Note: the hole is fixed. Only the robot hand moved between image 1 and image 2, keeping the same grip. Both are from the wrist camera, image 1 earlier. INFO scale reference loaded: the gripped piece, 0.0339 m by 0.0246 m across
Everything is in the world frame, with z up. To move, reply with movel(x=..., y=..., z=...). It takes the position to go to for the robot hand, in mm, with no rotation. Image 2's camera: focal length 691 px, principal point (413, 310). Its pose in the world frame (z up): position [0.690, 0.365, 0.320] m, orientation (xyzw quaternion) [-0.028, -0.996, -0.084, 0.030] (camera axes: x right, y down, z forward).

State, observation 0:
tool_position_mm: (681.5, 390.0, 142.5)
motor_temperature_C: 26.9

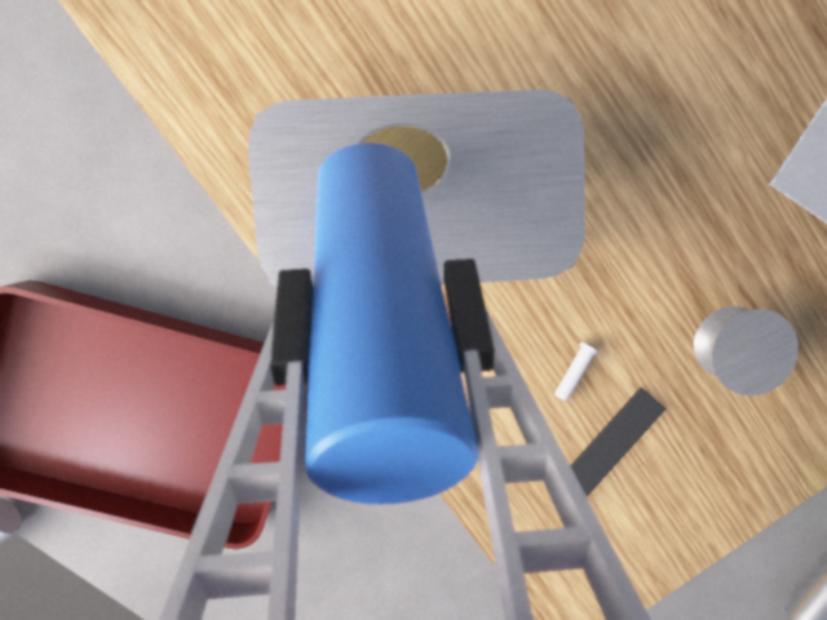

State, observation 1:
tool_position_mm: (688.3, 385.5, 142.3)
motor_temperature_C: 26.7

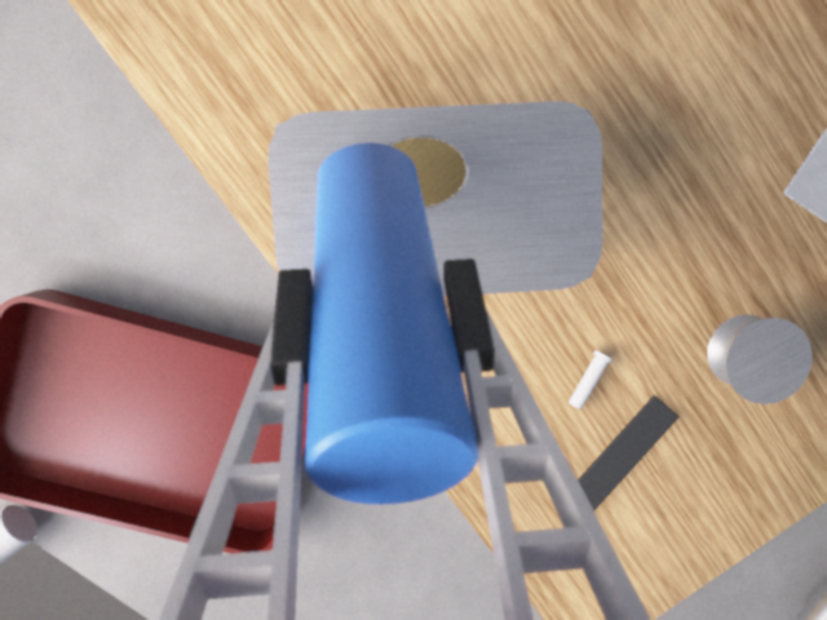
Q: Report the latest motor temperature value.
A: 26.7 C
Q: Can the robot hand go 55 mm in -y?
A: movel(x=688.3, y=330.5, z=142.3)
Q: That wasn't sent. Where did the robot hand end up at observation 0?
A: (681.5, 390.0, 142.5)
